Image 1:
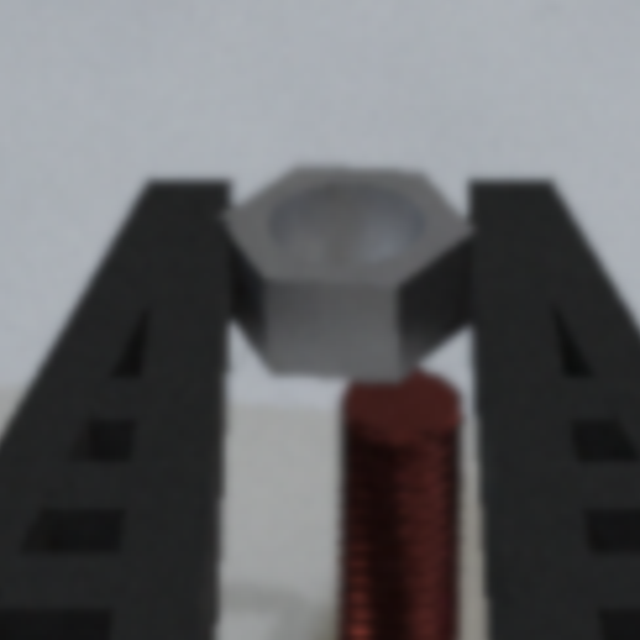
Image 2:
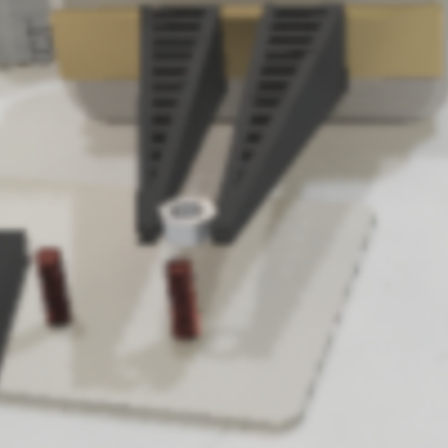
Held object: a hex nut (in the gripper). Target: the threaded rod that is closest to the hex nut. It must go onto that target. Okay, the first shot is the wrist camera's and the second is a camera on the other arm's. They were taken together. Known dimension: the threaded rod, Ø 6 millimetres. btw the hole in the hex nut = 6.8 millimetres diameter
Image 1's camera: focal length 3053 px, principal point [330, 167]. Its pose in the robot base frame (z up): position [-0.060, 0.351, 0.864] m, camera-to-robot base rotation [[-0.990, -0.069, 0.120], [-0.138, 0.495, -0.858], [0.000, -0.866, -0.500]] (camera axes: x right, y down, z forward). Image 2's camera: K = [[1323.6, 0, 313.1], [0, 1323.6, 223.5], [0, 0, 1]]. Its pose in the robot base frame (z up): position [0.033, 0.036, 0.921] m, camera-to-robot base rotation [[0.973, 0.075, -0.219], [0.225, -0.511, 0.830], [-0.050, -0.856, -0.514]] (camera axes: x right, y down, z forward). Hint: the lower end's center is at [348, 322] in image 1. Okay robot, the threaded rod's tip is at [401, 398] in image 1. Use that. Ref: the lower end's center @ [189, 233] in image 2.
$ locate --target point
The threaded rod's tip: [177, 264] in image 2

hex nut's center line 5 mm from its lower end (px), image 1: [345, 224]
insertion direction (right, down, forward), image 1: [0.00, 0.87, 0.50]
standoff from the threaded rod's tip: 5.5 mm
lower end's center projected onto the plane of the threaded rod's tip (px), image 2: [192, 258]
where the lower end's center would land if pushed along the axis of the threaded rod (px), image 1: [348, 426]

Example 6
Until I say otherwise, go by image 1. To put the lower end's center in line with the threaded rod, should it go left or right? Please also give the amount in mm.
right, 2.4 mm

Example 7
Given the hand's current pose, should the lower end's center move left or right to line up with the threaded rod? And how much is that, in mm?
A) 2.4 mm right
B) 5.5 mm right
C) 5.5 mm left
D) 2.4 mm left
A

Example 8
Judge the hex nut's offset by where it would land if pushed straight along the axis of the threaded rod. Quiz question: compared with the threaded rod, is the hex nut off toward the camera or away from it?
Toward it

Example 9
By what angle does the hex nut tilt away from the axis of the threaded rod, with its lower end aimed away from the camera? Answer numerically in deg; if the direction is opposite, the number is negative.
0

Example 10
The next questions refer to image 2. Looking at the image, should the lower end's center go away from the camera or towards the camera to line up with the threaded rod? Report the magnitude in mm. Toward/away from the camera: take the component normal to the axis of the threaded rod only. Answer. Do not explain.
towards, 1.5 mm

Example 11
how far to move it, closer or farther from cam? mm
closer, 1.5 mm
